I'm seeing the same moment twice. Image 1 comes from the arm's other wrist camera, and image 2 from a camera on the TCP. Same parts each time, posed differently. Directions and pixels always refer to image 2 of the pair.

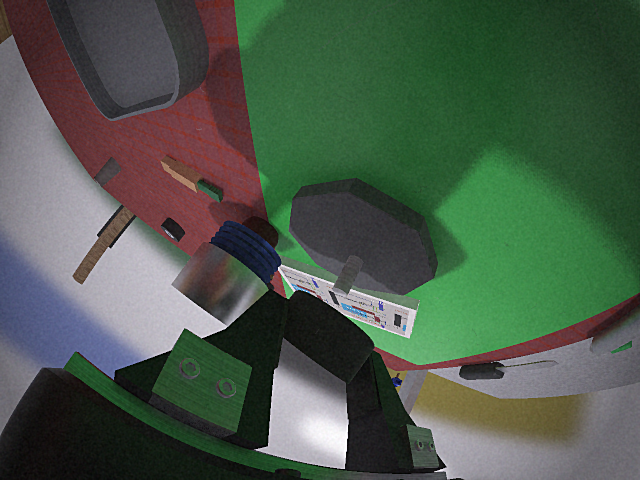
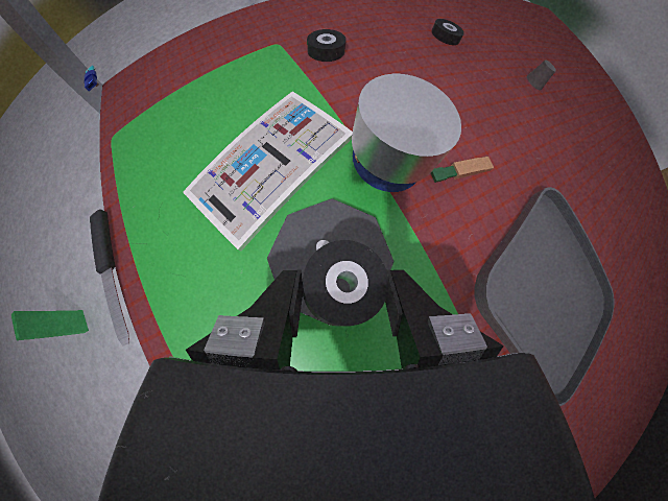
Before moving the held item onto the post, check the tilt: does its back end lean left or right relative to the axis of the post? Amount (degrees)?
6 degrees right
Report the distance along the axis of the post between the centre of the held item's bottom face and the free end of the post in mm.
19.9 mm

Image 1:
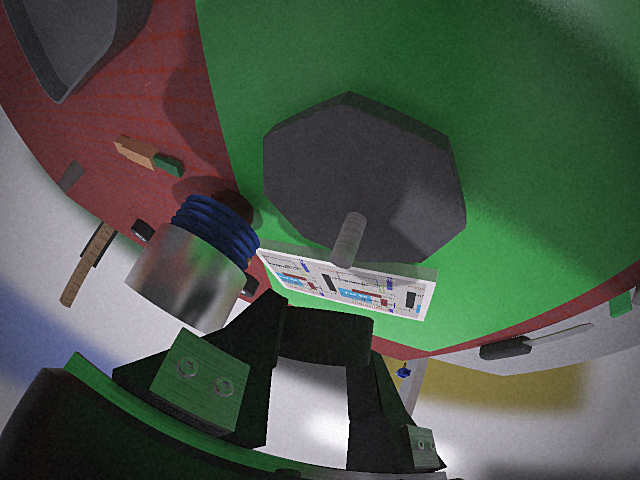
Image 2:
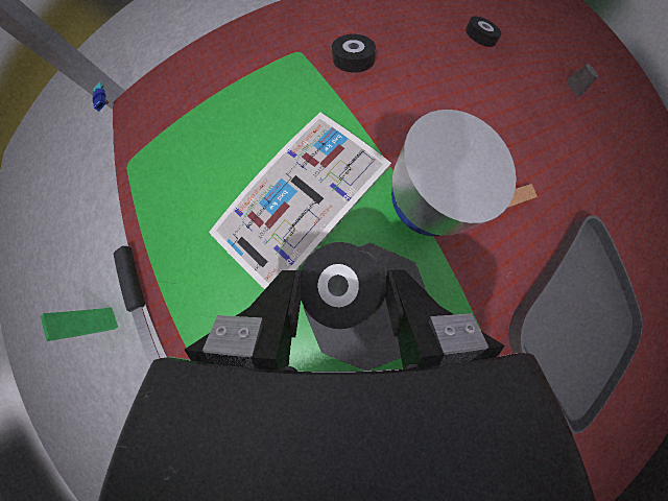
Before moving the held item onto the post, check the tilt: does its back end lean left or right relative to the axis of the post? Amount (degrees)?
16 degrees left
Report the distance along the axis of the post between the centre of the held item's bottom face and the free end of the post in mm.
16.5 mm

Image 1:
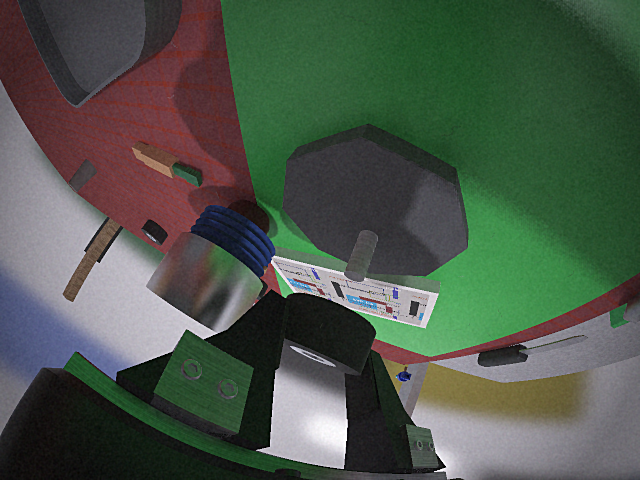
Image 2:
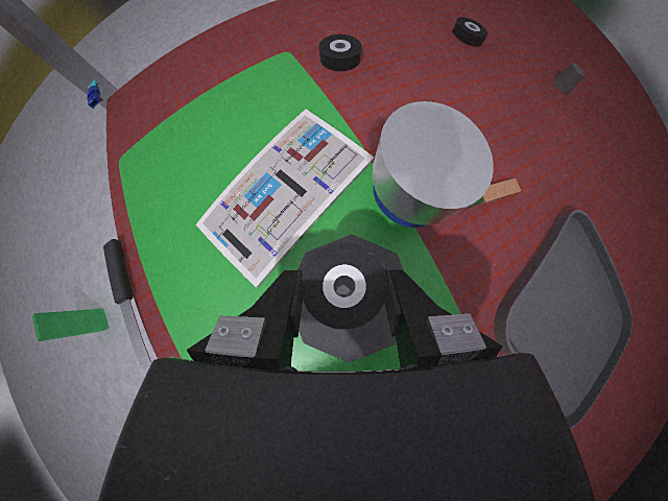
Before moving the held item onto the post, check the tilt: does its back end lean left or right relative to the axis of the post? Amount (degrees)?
2 degrees right
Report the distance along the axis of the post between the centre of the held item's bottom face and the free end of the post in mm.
17.7 mm

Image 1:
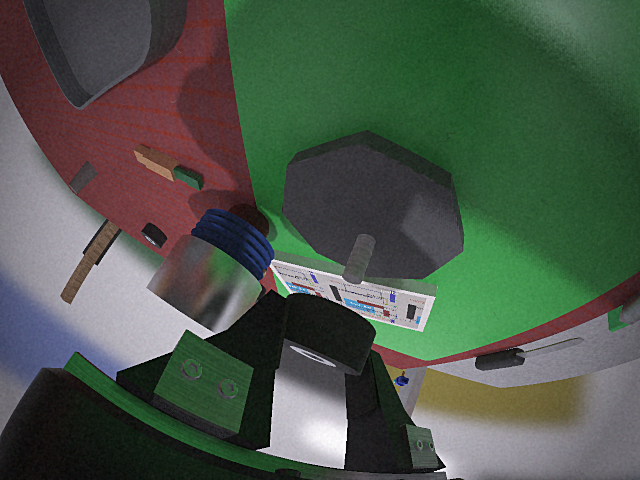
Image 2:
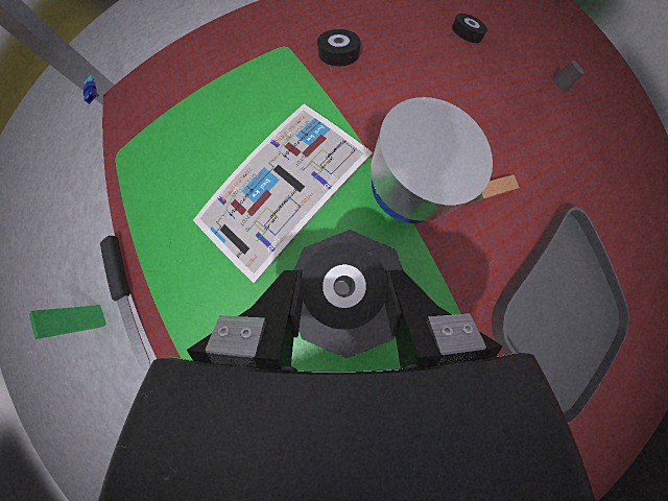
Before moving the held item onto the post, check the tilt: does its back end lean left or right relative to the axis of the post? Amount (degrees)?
1 degree right
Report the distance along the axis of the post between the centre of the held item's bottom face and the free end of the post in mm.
17.4 mm

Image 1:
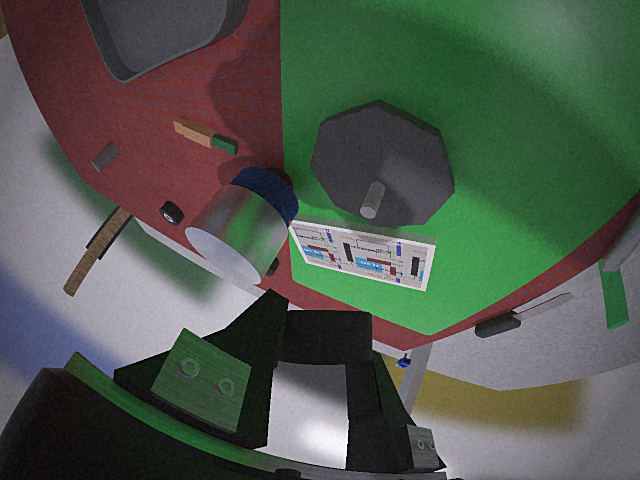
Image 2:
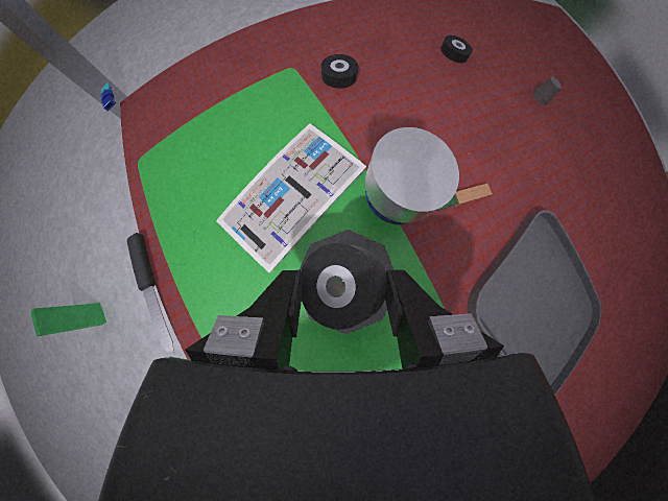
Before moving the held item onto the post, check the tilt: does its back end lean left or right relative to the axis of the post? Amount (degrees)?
26 degrees left
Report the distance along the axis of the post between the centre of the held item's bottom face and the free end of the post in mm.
59.3 mm

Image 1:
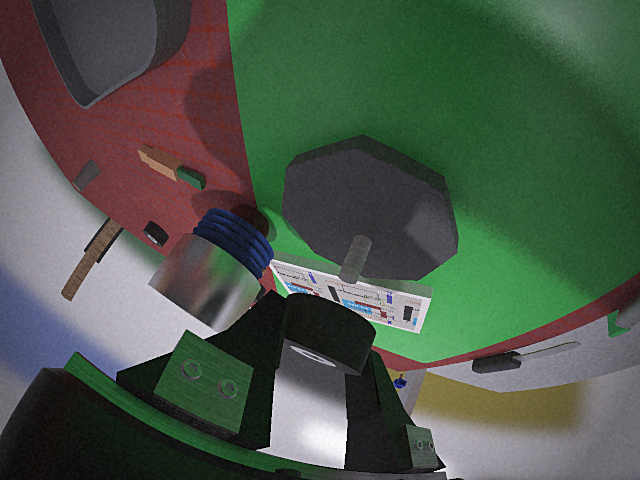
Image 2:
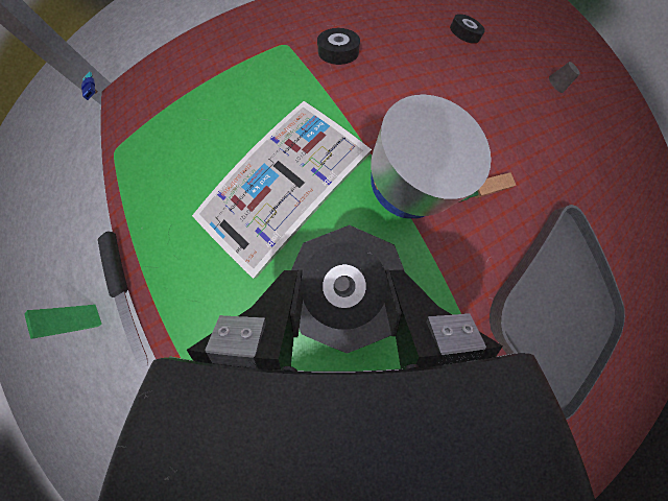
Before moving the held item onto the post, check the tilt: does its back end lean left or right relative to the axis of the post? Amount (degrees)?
0 degrees
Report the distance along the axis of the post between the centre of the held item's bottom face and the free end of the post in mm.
18.1 mm
